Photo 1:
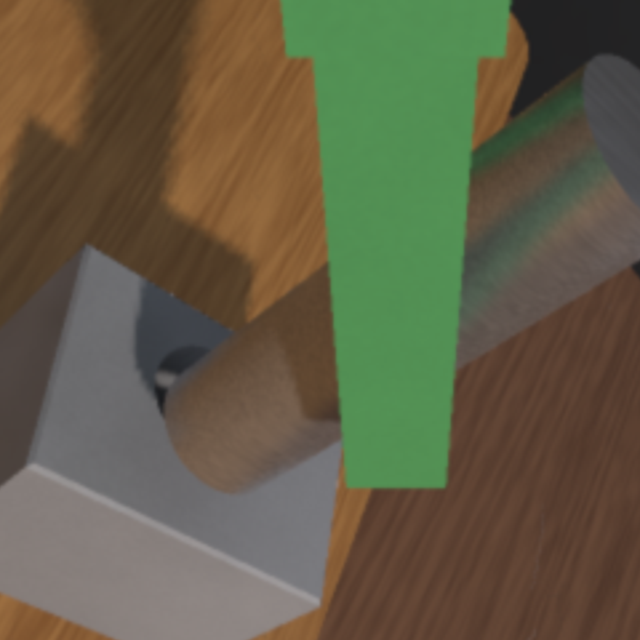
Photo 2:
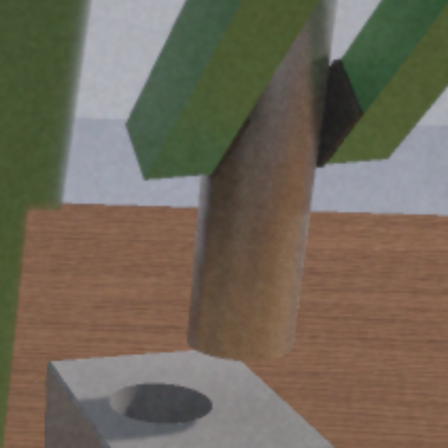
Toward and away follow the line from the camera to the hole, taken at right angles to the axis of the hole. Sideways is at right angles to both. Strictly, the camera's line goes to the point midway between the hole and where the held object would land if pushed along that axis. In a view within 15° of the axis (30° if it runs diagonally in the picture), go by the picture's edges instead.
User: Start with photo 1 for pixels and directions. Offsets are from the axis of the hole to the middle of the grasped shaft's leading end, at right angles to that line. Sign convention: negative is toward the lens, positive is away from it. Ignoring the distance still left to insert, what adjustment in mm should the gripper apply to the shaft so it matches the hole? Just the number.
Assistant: 13.0

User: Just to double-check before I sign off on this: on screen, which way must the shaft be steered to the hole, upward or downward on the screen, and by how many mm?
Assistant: Upward, 4.2 mm
